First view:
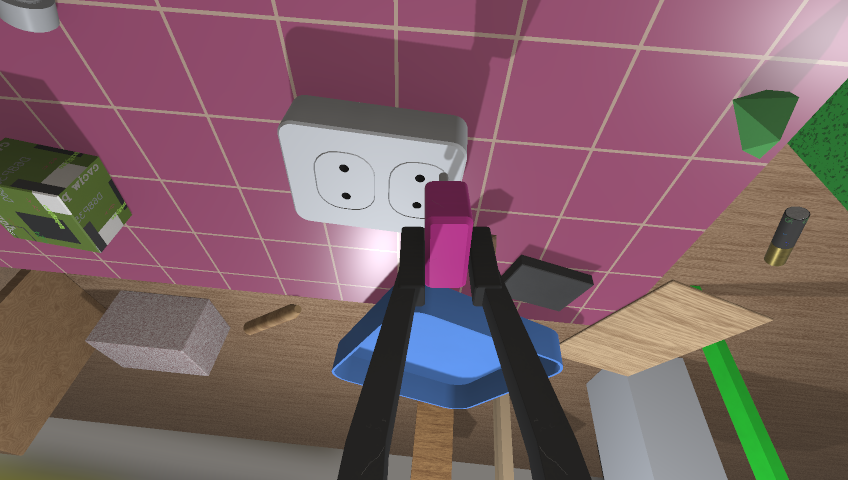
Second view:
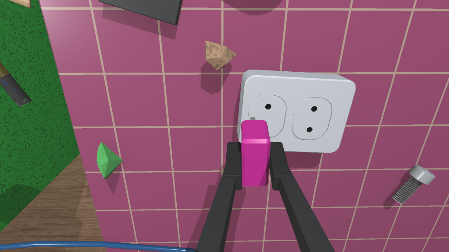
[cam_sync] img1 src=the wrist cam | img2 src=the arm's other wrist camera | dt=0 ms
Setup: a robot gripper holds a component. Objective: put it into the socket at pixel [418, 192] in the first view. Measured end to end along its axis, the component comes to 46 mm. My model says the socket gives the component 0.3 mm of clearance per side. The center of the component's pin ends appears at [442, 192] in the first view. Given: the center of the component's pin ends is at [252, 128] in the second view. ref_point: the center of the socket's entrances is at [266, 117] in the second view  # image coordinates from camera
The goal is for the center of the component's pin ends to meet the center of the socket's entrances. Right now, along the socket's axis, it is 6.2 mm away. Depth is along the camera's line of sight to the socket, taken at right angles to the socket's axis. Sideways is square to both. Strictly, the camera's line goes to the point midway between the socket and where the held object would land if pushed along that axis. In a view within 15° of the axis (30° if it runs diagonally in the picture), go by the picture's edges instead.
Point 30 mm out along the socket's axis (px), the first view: [412, 235]
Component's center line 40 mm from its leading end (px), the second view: [255, 160]
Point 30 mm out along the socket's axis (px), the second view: [274, 133]
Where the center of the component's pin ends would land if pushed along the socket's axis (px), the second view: [251, 125]
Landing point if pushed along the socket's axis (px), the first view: [443, 183]

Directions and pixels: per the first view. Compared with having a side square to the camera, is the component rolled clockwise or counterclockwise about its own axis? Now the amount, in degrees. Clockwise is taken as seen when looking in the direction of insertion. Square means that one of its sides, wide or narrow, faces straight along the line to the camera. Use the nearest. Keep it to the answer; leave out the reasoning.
Clockwise, 5°

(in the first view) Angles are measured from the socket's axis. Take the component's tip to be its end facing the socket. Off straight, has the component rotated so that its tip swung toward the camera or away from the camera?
Away from the camera

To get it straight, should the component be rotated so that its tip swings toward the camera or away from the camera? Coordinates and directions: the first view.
Toward the camera

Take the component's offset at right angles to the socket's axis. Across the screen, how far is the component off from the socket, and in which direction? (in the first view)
12.2 mm to the right

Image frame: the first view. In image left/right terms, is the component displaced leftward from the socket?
No

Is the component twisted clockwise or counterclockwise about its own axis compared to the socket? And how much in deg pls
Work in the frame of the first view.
Counterclockwise, 6°

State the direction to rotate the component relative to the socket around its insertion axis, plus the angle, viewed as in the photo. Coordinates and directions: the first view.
clockwise, 6°

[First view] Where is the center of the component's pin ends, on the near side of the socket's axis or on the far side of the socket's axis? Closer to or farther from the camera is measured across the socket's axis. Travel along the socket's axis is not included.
Near side

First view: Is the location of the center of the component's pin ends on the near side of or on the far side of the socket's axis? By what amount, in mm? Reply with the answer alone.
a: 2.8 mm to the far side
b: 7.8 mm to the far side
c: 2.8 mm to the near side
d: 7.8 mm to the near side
d

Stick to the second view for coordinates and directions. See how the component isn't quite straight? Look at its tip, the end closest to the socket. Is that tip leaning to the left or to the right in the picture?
Right

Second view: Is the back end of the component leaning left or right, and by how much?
Left, 7°
